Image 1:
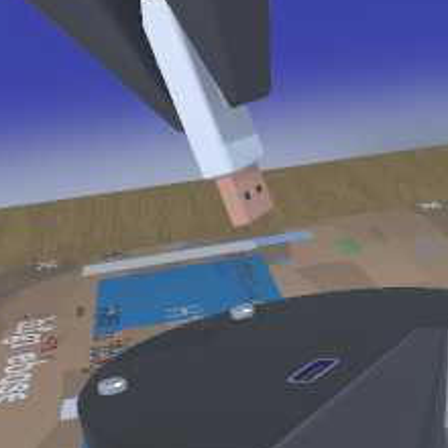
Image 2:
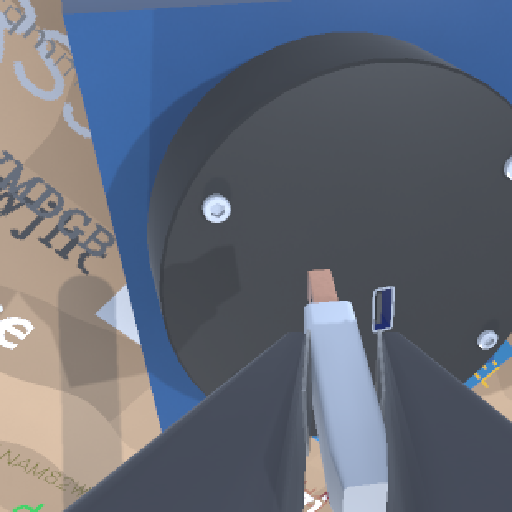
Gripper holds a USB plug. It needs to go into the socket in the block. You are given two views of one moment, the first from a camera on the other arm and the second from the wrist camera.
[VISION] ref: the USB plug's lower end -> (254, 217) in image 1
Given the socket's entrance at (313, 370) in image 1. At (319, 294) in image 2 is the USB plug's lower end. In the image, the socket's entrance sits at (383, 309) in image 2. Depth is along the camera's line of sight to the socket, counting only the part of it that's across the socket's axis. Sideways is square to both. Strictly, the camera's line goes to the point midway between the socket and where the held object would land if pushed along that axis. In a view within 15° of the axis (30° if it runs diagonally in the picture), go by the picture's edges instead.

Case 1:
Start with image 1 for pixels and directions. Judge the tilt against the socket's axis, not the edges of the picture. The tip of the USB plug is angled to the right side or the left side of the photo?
It is angled to the right side.
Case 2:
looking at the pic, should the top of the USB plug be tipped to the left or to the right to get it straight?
right
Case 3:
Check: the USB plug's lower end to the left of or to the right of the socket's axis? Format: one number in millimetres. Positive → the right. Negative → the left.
-7.2
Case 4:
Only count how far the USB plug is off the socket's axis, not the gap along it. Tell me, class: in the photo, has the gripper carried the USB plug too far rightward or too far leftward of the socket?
It has carried it too far leftward.
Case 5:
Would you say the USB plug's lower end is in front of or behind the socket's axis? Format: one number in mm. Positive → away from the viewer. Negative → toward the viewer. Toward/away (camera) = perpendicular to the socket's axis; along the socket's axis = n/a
35.5
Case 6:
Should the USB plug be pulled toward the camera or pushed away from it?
pulled
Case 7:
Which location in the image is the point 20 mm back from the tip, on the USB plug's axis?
(222, 134)
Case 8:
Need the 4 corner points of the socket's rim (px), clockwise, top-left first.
(289, 380), (317, 360), (337, 360), (309, 381)
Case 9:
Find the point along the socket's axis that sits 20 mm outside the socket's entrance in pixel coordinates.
(298, 281)
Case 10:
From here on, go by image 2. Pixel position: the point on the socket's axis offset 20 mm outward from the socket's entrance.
(413, 351)
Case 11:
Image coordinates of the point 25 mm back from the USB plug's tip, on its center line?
(337, 378)
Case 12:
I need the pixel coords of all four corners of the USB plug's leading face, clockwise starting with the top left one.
(307, 270), (330, 268), (330, 316), (308, 318)
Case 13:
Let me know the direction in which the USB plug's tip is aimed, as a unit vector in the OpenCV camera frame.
[-0.15, -0.69, 0.71]
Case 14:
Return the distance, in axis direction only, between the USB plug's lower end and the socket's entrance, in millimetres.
27.4
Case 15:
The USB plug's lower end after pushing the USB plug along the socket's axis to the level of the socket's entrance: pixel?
(284, 235)
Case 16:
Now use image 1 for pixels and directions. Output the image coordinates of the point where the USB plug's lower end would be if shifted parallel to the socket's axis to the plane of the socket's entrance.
(273, 328)
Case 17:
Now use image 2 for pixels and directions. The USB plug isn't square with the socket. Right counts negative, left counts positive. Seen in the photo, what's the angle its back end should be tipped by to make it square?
-11°
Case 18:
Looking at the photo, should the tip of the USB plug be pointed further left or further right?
It should be pointed further left.
